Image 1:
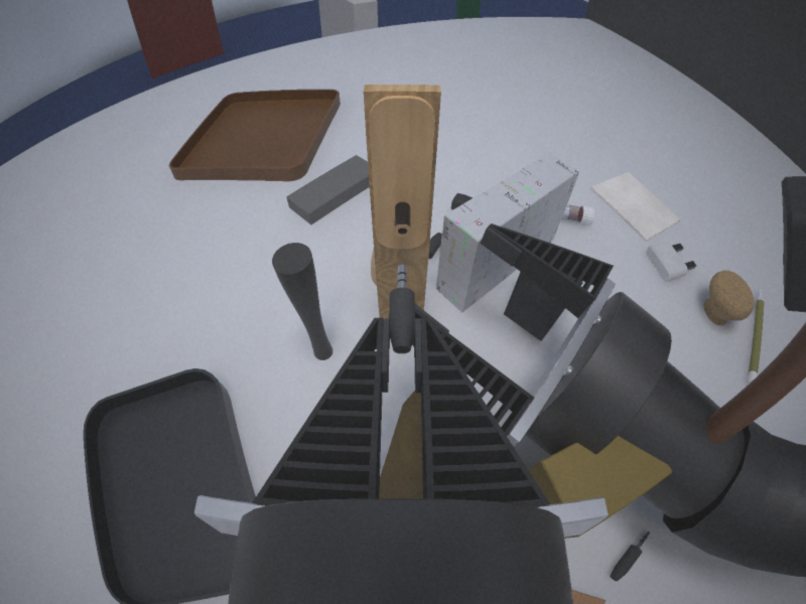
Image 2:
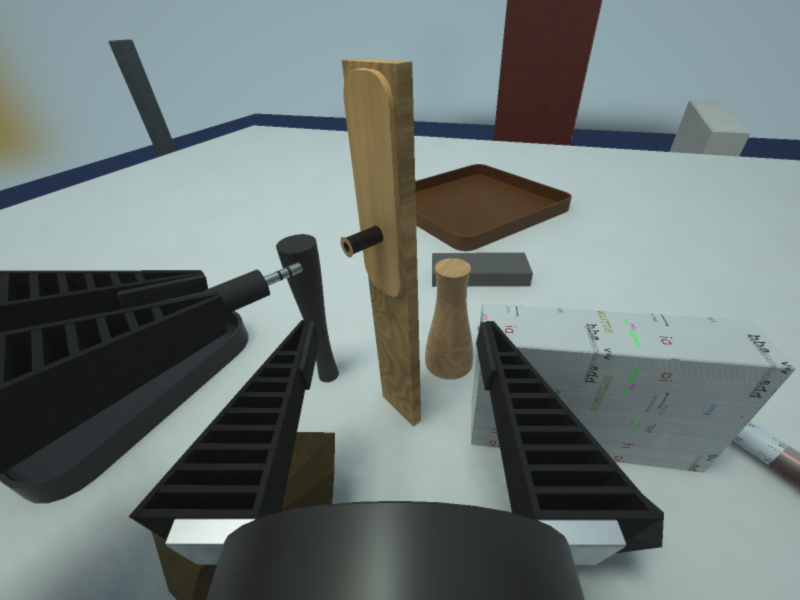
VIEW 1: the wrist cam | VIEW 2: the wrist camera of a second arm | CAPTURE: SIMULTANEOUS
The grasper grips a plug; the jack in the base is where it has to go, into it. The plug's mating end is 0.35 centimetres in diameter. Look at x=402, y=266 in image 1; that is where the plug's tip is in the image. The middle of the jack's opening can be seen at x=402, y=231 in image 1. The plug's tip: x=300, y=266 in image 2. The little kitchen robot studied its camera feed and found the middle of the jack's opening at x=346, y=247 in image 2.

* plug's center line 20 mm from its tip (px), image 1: x=402, y=308
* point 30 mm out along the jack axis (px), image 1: x=402, y=287
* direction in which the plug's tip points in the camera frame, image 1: [0.00, -0.82, 0.57]
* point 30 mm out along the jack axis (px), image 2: x=272, y=278
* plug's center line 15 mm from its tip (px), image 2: x=260, y=283
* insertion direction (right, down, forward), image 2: [0.77, -0.42, 0.49]
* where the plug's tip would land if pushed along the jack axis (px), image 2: x=346, y=247
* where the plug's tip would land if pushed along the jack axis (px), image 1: x=402, y=231

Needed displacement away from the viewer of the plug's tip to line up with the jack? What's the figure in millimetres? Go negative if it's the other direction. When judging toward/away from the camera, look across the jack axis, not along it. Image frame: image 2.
0
